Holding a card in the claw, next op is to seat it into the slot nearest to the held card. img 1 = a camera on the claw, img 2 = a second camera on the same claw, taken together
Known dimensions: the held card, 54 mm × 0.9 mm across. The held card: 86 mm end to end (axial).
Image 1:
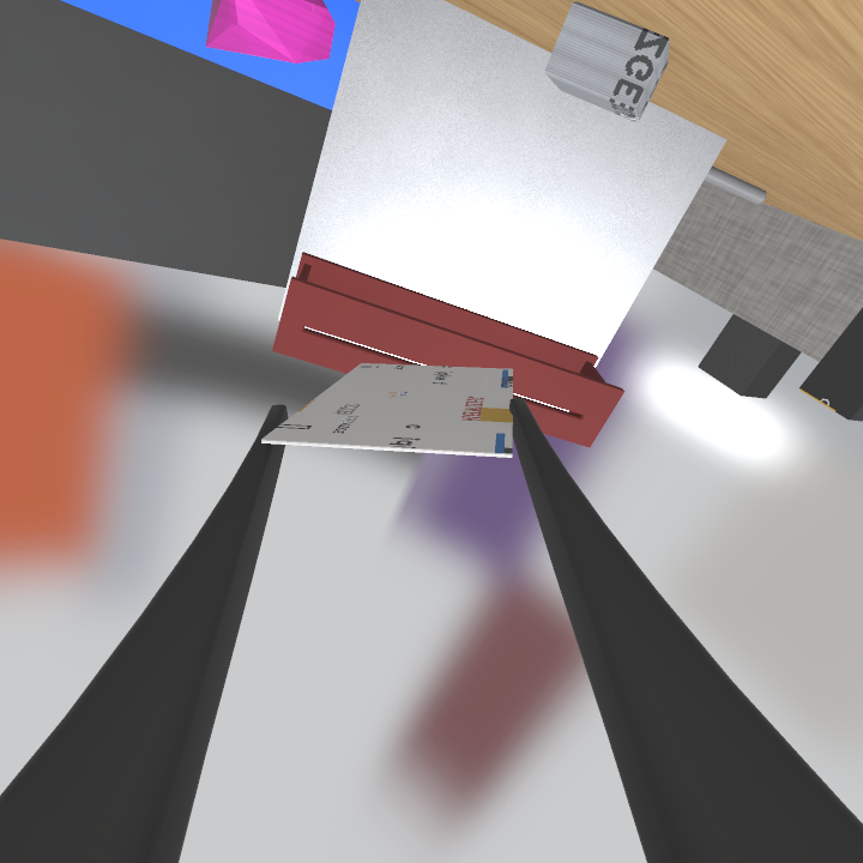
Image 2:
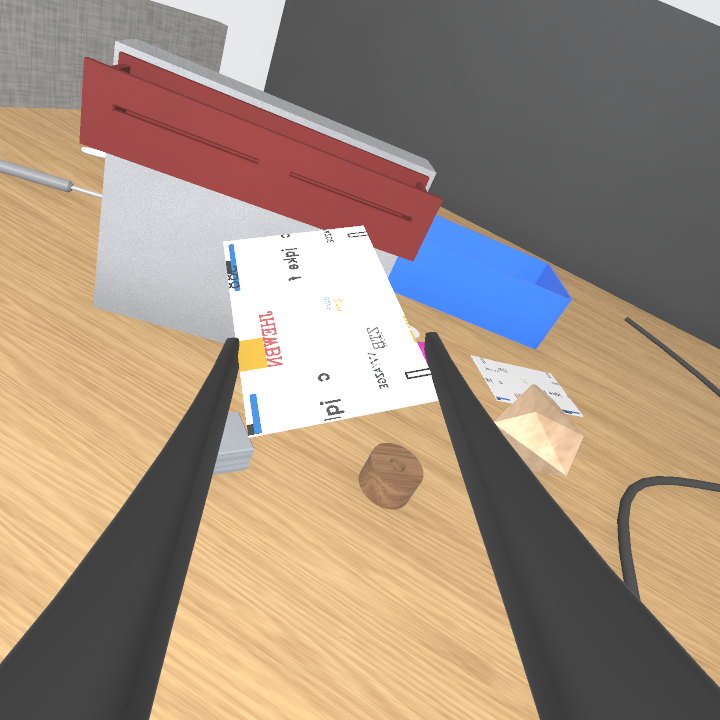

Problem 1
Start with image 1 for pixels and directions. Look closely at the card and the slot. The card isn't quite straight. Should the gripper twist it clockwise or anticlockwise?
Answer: clockwise
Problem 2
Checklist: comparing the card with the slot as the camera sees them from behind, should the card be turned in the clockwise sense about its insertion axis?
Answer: Yes
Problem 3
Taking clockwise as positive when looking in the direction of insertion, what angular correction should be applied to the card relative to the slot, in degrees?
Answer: 21°
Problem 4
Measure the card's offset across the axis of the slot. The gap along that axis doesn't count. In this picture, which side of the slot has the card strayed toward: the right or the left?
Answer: It has strayed toward the right.
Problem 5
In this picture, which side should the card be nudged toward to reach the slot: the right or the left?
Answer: It should be nudged toward the left.
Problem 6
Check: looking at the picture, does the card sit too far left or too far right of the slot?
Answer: Too far right
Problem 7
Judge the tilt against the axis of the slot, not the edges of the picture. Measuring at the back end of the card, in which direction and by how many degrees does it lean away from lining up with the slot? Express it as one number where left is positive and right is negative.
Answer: +11°
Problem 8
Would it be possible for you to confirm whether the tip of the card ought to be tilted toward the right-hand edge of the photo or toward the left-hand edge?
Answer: It ought to be tilted toward the left-hand edge.
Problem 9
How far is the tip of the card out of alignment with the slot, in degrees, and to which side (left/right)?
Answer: 11 degrees, right
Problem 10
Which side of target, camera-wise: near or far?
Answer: Near.
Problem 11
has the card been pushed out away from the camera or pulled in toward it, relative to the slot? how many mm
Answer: pulled in toward the camera, 4 mm
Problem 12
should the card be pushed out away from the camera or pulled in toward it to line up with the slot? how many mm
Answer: pushed out away from the camera, 4 mm
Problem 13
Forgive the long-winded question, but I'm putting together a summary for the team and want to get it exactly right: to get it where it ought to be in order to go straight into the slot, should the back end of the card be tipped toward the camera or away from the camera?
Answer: Away
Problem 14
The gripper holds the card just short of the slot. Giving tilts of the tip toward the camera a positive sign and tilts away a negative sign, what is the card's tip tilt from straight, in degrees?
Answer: -15°
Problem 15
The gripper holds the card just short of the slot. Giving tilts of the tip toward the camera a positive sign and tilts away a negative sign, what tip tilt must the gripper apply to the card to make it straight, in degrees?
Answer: +15°
